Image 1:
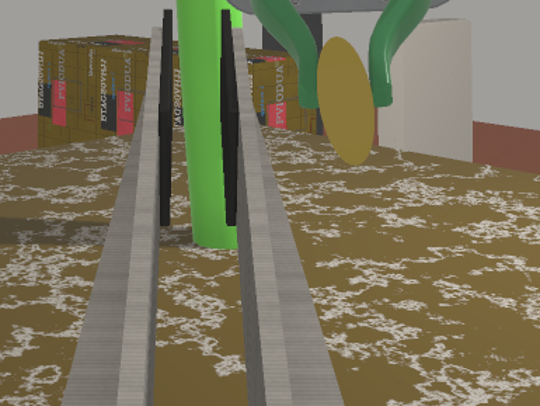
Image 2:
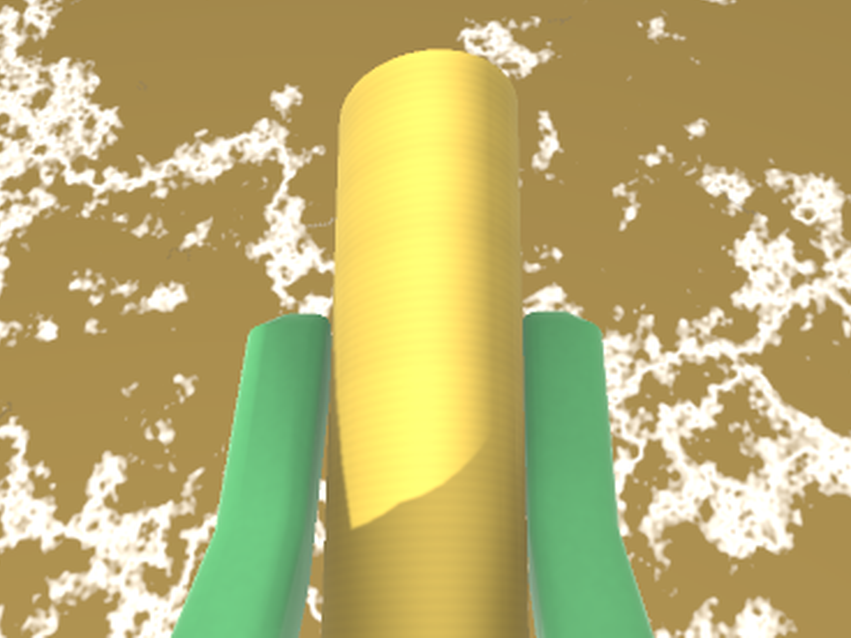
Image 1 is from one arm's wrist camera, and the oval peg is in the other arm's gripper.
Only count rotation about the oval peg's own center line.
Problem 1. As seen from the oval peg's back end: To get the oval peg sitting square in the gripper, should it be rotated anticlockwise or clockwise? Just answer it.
anticlockwise
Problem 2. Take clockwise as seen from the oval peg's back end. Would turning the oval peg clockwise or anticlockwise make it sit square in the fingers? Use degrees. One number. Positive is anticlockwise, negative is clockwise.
7
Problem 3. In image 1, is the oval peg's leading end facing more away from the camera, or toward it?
toward
